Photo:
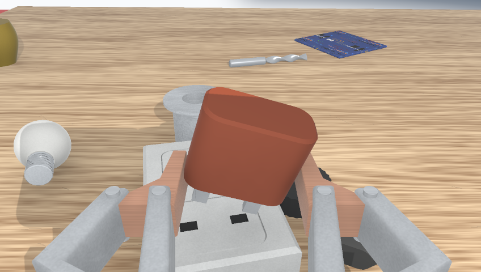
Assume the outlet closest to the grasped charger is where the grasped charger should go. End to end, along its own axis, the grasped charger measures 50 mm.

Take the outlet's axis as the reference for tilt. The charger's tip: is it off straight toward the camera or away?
Away, by 8°.

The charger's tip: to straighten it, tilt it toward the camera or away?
Toward, by 8°.

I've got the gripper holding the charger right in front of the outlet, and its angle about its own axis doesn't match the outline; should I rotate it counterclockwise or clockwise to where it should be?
Rotate it 13° counterclockwise.

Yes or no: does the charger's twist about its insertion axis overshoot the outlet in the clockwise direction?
Yes

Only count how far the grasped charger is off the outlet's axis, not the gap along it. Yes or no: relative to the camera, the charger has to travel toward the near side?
Yes

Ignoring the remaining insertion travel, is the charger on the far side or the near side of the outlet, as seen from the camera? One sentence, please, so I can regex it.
It is on the far side.

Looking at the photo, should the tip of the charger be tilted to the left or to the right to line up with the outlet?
To the right.

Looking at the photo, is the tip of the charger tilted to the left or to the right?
To the left.

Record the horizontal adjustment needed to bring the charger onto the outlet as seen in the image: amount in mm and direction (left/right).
5 mm left

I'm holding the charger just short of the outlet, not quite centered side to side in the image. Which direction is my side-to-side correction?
Leftward.
